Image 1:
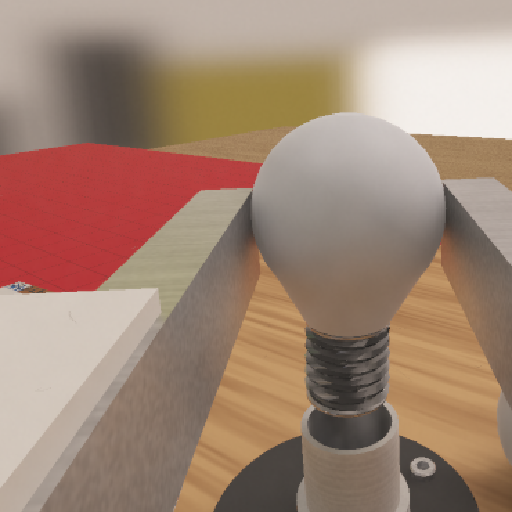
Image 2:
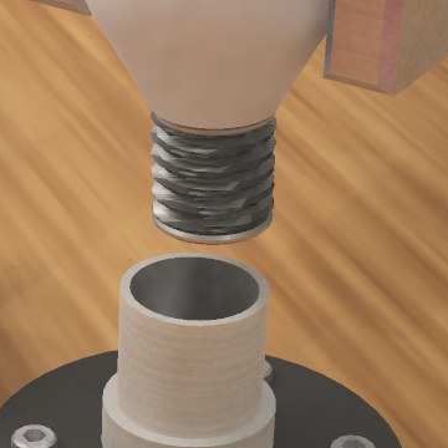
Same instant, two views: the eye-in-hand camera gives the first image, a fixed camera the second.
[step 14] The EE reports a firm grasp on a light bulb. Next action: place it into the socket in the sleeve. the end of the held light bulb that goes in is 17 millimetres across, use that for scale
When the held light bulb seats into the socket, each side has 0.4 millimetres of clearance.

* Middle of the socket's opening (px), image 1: [349, 420]
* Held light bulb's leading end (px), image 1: [347, 392]
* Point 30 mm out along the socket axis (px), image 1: [343, 287]
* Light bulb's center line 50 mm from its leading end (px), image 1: [348, 146]
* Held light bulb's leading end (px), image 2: [212, 219]
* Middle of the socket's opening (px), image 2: [194, 287]
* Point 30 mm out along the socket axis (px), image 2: [204, 85]
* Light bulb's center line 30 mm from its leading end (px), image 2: [215, 9]
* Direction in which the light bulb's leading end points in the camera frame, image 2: [0.02, 0.87, 0.49]
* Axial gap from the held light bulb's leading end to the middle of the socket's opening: 9.0 mm
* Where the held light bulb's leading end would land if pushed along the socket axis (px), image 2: [209, 277]
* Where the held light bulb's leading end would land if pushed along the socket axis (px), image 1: [348, 432]
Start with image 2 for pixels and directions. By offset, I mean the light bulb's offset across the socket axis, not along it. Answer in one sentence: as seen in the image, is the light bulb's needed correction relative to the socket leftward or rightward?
Its needed correction is leftward.
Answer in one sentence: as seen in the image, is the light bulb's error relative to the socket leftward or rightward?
Its error is rightward.
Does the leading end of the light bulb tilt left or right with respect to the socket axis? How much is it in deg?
Right, 2°
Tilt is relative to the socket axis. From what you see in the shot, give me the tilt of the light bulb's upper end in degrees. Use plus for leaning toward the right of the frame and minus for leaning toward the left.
-2°
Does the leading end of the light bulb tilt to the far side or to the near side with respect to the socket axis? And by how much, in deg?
Near side, 2°
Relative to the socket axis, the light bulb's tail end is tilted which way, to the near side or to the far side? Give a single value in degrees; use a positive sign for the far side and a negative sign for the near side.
2
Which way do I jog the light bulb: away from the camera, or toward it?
toward
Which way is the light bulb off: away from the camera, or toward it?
away
